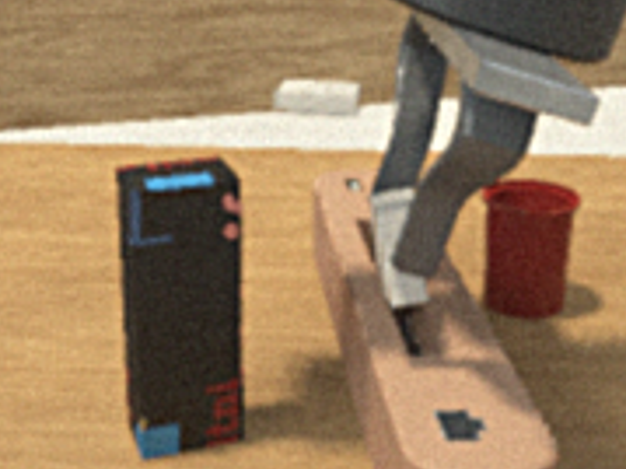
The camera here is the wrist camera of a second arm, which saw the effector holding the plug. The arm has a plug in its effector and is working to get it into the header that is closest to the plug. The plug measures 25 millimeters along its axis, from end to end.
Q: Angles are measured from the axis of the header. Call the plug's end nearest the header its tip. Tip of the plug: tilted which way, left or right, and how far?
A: 12° to the right
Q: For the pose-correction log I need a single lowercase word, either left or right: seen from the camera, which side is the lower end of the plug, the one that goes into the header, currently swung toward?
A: right
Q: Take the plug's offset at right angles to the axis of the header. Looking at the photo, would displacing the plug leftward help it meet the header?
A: No
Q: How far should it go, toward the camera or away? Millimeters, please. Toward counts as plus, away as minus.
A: -8.3 mm
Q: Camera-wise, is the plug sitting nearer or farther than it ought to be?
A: nearer
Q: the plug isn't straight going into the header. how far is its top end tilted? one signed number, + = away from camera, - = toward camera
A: +19°
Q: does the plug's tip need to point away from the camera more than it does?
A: yes
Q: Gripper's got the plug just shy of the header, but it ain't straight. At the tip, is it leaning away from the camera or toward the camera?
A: Toward
